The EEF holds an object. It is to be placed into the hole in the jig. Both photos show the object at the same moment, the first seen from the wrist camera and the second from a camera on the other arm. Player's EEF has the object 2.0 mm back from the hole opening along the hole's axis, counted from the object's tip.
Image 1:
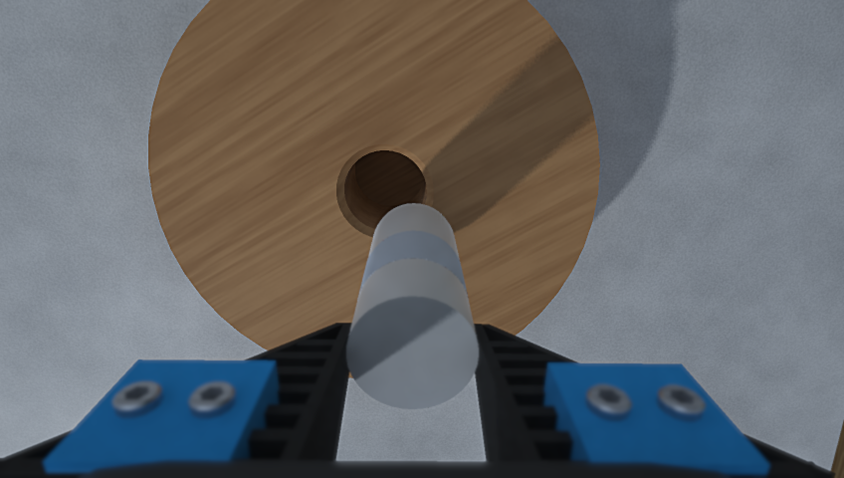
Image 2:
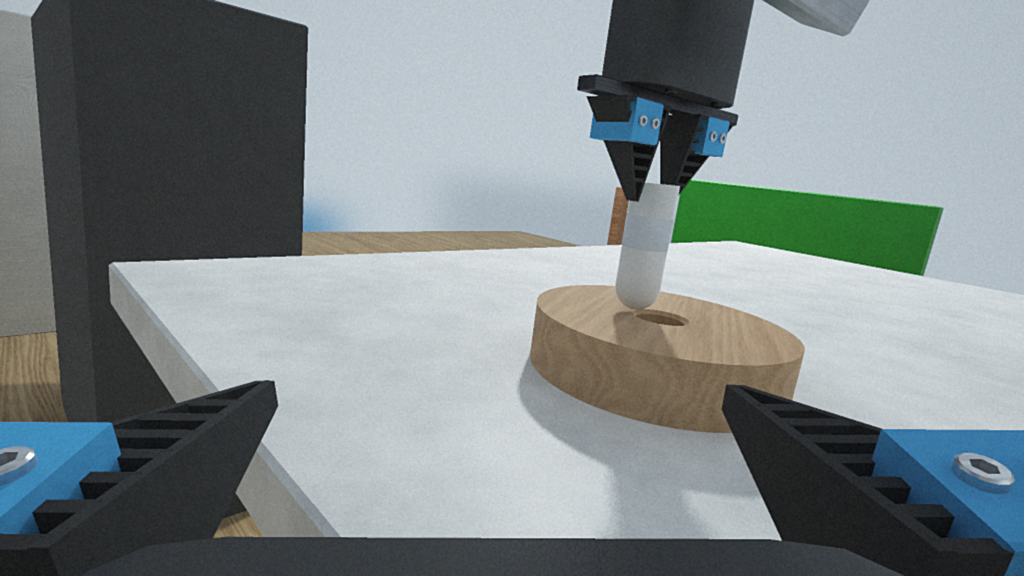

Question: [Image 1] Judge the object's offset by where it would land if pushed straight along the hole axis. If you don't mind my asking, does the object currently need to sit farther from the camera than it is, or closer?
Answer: closer
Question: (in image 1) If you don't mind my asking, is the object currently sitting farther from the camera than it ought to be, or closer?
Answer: farther
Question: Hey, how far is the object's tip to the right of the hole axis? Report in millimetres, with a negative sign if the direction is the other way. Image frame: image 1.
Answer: 9.4
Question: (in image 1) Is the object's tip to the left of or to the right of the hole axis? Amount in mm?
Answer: Right, 9.4 mm
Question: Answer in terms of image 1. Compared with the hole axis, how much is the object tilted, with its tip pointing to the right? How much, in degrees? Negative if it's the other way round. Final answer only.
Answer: 0.0
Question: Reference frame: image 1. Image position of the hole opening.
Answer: x=385, y=193
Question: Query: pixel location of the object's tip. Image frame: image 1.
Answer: x=414, y=231
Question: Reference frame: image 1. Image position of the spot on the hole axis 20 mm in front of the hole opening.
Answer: x=380, y=214
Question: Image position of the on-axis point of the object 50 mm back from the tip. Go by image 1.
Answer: x=413, y=319
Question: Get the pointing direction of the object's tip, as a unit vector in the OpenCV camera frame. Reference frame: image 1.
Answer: [-0.01, -0.35, 0.94]
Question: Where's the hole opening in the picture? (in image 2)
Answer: x=660, y=317
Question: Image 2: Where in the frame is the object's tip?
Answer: x=633, y=308
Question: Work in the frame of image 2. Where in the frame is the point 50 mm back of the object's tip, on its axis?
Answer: x=651, y=208
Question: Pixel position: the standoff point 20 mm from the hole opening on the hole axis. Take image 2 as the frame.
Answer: x=668, y=277
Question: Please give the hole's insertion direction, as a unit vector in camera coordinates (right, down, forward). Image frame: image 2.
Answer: [-0.12, 0.97, 0.23]
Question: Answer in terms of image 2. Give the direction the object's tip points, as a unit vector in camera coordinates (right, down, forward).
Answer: [-0.12, 0.97, 0.23]
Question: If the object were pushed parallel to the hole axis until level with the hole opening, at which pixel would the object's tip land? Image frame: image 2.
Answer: x=633, y=312
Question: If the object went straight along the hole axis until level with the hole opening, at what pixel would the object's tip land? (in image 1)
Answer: x=414, y=228
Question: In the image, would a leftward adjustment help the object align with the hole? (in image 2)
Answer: No
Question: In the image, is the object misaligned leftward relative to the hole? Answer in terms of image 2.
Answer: Yes
